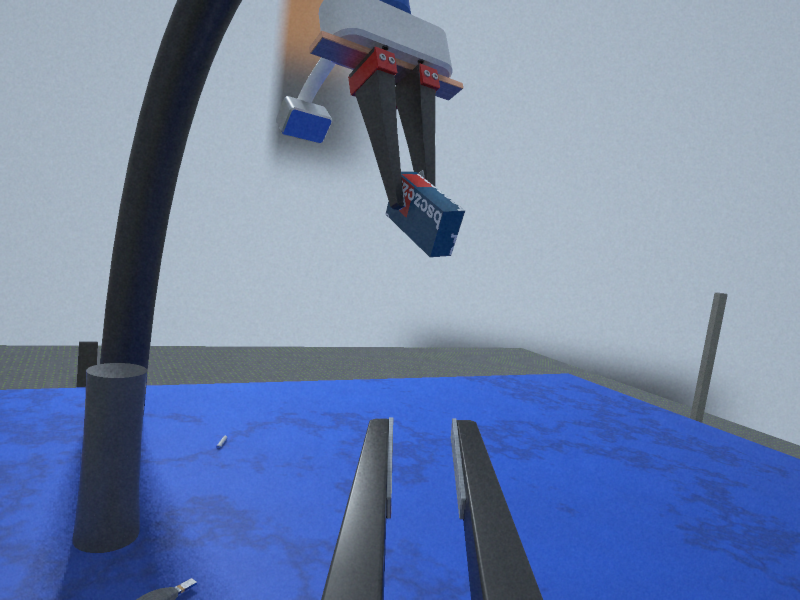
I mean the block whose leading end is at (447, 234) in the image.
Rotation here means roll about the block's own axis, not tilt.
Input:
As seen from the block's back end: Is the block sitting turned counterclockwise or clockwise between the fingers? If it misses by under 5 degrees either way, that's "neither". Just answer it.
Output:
clockwise

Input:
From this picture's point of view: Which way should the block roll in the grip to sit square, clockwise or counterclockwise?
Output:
clockwise
